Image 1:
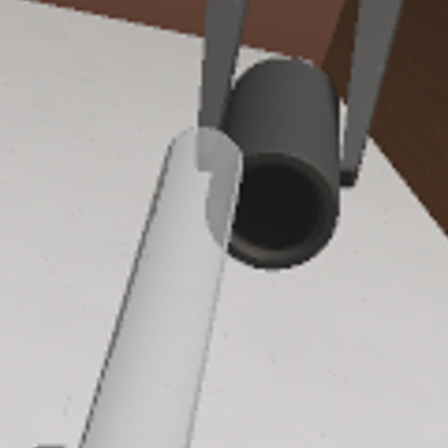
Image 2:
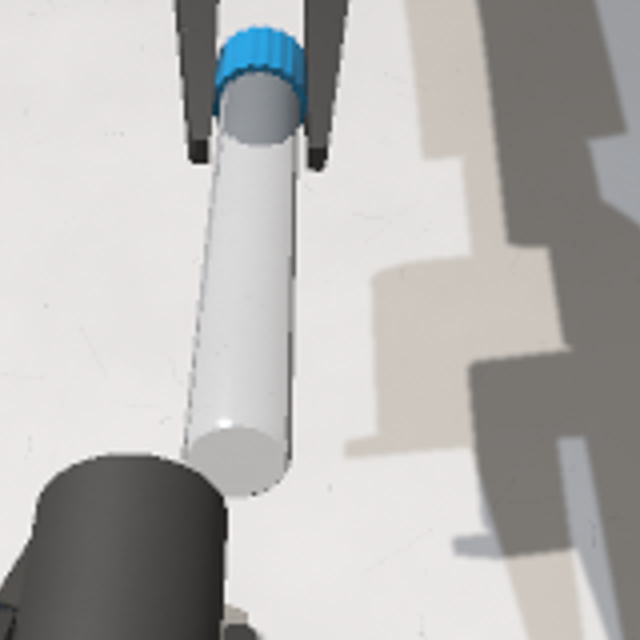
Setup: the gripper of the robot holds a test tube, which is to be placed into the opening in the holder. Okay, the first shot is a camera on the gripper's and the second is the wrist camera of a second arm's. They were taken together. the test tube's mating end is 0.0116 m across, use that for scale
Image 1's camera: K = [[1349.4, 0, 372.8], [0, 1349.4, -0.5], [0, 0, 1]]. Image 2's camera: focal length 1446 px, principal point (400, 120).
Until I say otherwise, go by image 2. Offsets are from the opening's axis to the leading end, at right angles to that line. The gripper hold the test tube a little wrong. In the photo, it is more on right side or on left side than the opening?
Right side
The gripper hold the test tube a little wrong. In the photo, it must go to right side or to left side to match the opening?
Left side
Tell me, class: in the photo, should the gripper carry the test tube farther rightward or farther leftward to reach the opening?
It should carry it farther leftward.
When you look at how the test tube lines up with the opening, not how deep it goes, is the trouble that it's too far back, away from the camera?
No
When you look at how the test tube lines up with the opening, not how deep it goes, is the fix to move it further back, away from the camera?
Yes
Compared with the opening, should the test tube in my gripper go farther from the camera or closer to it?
It should go farther from the camera.
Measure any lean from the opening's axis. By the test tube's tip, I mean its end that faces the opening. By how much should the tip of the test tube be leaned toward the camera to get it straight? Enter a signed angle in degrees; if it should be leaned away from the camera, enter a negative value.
-6°
